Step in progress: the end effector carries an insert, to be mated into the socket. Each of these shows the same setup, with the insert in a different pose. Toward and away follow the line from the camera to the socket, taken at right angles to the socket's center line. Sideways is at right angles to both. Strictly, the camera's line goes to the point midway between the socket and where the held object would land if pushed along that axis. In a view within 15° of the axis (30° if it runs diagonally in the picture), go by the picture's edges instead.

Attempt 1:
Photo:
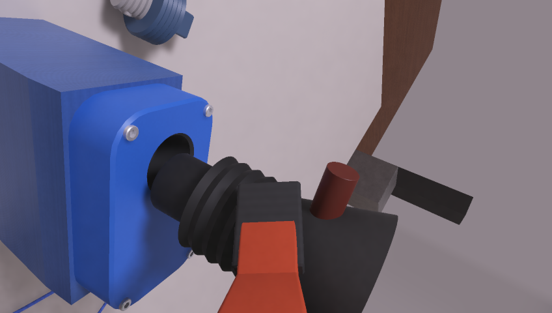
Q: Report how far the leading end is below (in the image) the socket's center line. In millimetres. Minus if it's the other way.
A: +4.8
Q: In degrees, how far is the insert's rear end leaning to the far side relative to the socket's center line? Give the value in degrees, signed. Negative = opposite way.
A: +6

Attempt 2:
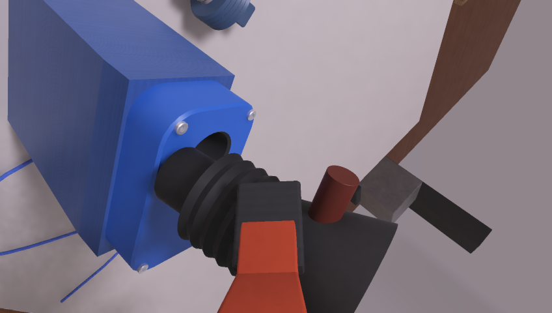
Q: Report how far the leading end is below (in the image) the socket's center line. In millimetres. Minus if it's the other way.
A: +11.4
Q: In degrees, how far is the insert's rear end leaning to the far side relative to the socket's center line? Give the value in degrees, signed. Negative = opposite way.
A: +3

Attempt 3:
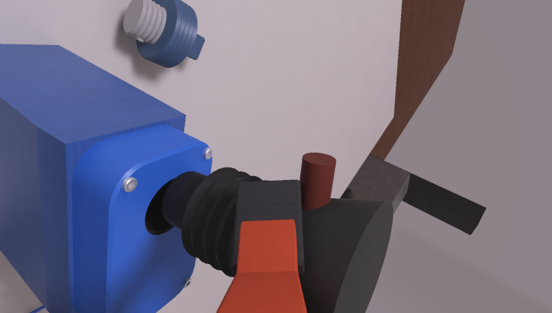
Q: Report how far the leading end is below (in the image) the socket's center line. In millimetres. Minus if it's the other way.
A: -4.8
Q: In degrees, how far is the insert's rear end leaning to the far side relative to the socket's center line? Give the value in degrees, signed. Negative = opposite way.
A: -9

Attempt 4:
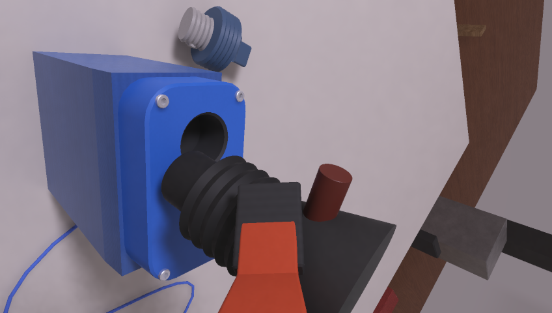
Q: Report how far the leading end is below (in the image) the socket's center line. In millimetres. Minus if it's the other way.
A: +14.2
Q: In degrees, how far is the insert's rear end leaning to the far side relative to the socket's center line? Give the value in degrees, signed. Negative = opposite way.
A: +13

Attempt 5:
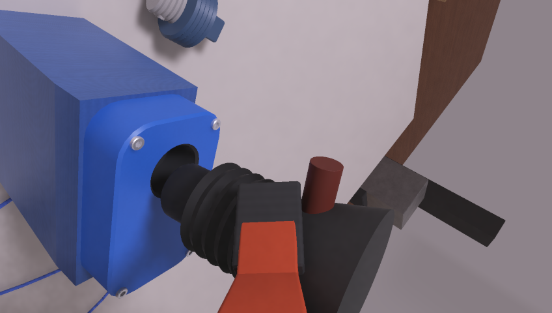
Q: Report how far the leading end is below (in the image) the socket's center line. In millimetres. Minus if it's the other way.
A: +3.9
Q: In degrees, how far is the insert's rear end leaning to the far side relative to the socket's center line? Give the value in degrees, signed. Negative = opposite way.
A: -4

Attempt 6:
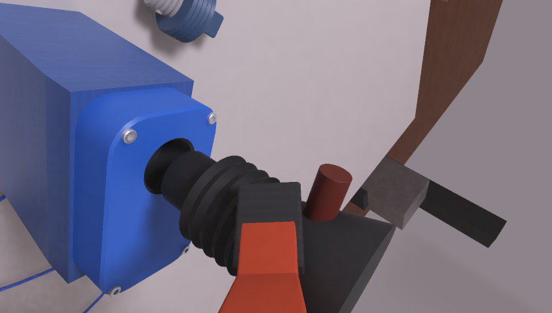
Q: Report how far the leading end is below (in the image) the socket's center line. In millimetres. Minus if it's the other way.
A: 0.0
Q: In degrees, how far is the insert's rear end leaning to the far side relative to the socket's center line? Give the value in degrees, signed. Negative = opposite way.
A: 0

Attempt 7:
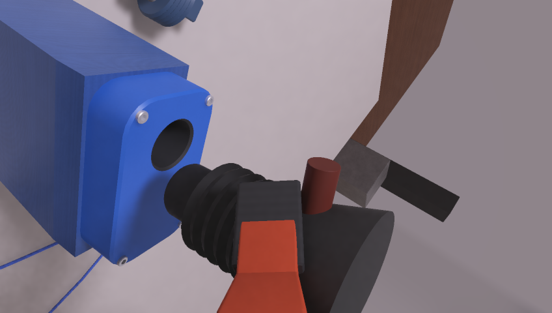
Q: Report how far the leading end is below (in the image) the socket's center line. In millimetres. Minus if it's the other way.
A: +11.4
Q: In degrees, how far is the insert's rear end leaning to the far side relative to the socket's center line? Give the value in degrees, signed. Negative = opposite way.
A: -12
